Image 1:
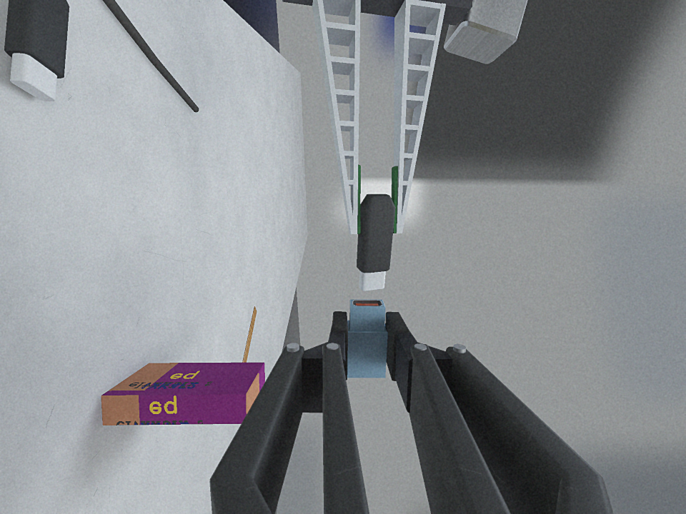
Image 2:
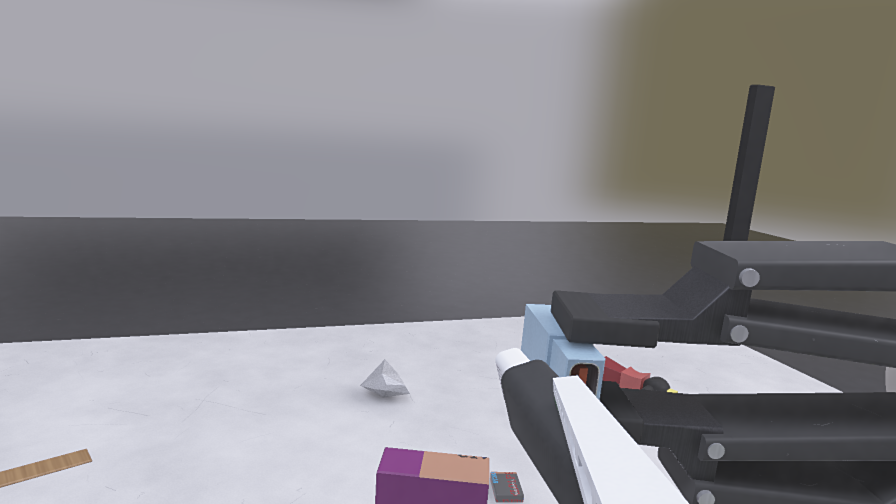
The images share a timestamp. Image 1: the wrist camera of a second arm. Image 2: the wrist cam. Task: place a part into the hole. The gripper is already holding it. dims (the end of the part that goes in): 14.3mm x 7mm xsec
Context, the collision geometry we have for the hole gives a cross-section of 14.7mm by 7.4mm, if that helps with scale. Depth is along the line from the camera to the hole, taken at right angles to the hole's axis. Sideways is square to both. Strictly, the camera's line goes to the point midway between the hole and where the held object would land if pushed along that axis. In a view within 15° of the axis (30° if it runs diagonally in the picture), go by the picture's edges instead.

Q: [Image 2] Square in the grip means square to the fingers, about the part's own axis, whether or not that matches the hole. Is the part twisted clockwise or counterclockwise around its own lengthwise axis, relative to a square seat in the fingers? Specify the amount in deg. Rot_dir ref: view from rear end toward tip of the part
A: counterclockwise, 7°
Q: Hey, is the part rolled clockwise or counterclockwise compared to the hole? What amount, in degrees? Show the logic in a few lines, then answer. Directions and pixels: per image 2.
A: Across its tip, its midline runs from (499, 379) to (525, 371)
Matched to the hole, that would run from (499, 375) to (525, 375)
So it's rolled about 17° counterclockwise
Answer: counterclockwise, 17°
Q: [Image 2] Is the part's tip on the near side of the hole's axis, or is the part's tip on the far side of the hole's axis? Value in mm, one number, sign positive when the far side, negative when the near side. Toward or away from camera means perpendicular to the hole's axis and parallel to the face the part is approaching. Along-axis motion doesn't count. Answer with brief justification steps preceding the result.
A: Image 2: tip at (512, 375), hole at (582, 390)
Image 1: tip at (371, 287), hole at (367, 303)
Let g be the gap along the axis, d the offset away from image 2's camera, and s the offset to the right in image 2
s ≈ -13.0 mm
In image 2 it looks -12.3 mm out along the axis: 0.53 g + 0.85 d + 0.07 s = -12.3
In image 1 it looks 9.0 mm out along the axis: 0.92 g - 0.26 d - 0.29 s = 9.0
Solving: g = 1.6 mm, d = -14.4 mm
Answer: -14.4
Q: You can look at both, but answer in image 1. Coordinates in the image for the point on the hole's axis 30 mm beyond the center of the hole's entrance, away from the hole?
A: (369, 246)
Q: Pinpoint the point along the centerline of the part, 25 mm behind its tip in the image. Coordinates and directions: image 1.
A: (374, 246)
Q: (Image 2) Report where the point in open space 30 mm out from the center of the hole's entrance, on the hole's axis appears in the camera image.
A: (628, 455)
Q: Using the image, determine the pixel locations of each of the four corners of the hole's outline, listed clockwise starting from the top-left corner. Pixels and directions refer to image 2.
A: (571, 363), (599, 364), (592, 417), (564, 416)
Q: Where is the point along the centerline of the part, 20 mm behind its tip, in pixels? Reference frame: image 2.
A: (541, 413)
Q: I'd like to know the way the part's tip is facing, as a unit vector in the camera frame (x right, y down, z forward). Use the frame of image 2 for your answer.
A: [-0.21, -0.21, 0.95]
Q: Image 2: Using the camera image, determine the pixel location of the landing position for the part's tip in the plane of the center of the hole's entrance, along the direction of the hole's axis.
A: (511, 372)
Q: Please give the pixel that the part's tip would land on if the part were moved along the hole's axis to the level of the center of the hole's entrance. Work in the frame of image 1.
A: (371, 289)
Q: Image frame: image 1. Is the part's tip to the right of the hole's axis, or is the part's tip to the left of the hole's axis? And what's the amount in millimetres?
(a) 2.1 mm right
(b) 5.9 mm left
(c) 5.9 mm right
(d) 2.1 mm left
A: a
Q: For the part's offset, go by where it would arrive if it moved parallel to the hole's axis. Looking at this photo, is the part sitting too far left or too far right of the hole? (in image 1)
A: It's sitting too far right.
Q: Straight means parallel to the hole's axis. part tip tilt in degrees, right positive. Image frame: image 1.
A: -2
